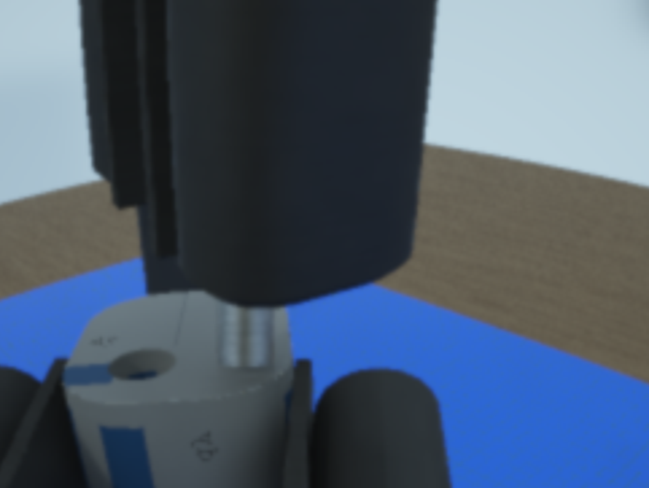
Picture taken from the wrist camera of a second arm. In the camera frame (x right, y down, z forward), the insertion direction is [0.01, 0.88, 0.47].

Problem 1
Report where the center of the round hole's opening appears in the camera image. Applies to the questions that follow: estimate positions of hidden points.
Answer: [141, 364]
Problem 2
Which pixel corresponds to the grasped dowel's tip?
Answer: [246, 361]
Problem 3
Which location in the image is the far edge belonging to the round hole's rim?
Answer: [142, 349]
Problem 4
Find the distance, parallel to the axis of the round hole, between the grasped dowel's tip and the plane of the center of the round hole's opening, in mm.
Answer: 1.0 mm
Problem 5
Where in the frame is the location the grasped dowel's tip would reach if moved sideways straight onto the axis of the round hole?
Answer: [140, 355]
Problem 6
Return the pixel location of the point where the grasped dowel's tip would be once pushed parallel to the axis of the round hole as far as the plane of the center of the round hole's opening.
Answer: [246, 369]
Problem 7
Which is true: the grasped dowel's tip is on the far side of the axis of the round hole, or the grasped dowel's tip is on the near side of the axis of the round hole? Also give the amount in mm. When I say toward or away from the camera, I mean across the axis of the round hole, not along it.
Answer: near side, 4.3 mm
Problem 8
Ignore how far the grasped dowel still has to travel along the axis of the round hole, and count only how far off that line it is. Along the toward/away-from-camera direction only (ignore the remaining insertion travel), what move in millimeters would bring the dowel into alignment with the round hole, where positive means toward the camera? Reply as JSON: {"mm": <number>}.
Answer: {"mm": -4.3}
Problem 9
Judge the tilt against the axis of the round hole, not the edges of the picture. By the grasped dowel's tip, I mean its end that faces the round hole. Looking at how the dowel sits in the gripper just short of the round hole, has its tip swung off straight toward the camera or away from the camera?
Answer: Its tip has swung 15.5° toward the camera.
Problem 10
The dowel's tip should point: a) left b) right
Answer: b
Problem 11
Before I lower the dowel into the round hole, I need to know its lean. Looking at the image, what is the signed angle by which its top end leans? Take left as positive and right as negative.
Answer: -5.6°
